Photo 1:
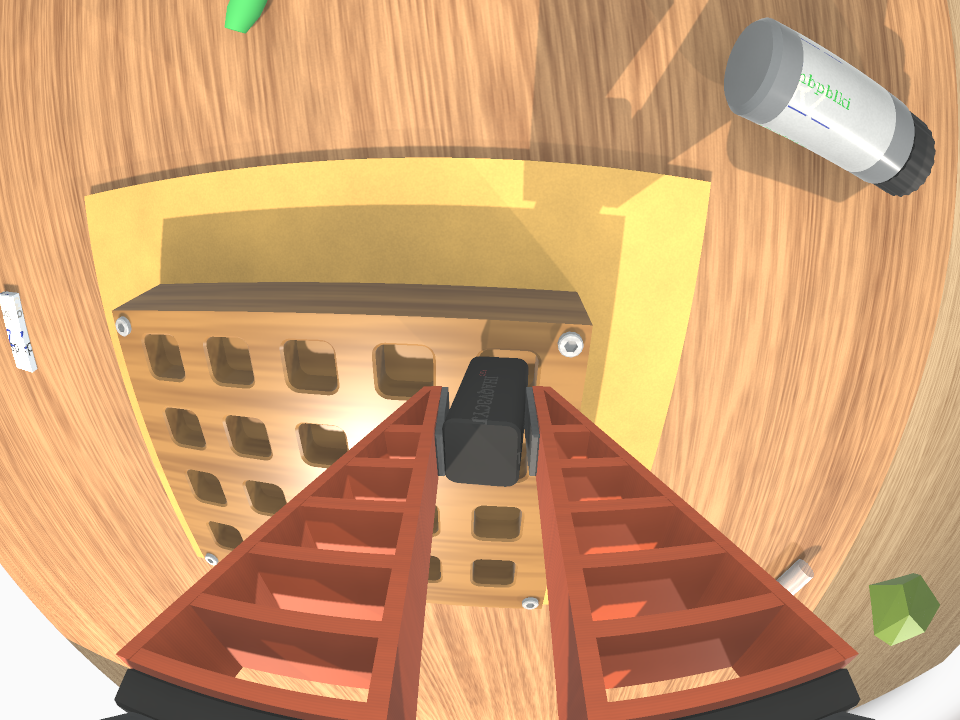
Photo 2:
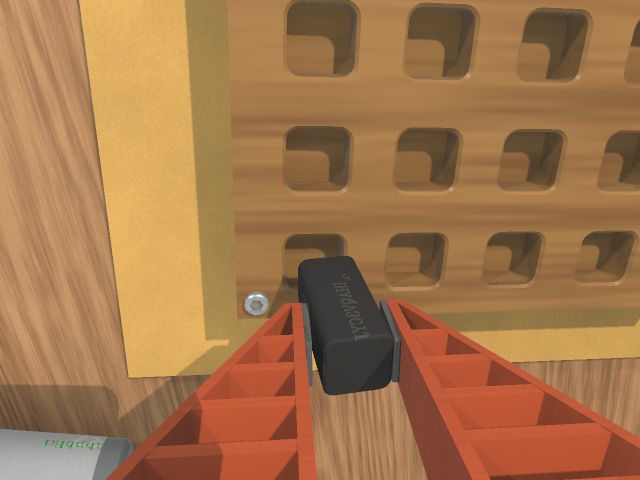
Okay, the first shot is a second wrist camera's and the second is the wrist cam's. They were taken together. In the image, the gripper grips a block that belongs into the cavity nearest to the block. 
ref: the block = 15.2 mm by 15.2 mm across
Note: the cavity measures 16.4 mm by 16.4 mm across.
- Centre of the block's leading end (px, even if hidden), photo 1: [498, 383]
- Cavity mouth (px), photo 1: [507, 378]
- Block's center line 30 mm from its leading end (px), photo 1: [483, 444]
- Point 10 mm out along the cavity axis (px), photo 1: [507, 396]
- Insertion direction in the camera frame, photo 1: [0.04, -0.44, 0.90]
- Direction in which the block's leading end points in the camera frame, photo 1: [0.12, -0.36, 0.93]
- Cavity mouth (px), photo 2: [314, 264]
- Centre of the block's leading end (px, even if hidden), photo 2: [325, 281]
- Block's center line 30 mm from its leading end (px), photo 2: [354, 353]
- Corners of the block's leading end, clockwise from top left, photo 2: [299, 260], [352, 255], [350, 300], [300, 305]
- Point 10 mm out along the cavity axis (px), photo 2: [318, 280]
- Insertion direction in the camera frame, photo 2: [-0.11, -0.38, 0.92]
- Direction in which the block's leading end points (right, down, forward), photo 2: [-0.19, -0.45, 0.87]
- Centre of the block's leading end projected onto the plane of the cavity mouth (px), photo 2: [323, 270]
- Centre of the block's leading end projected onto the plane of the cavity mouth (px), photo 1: [499, 371]
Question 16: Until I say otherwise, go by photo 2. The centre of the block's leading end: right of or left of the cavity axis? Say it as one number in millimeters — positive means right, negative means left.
2
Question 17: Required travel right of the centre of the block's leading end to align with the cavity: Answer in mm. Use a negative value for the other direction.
-2
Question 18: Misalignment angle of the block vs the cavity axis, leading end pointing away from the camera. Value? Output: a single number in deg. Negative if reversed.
-6
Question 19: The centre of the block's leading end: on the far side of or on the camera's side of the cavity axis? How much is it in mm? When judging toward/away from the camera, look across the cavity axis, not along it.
Far side, 2 mm
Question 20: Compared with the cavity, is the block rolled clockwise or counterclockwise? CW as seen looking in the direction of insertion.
Counterclockwise
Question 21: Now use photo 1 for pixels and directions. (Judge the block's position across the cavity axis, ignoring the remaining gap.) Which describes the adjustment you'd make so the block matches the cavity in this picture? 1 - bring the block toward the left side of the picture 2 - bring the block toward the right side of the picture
2
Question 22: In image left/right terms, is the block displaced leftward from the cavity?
Yes
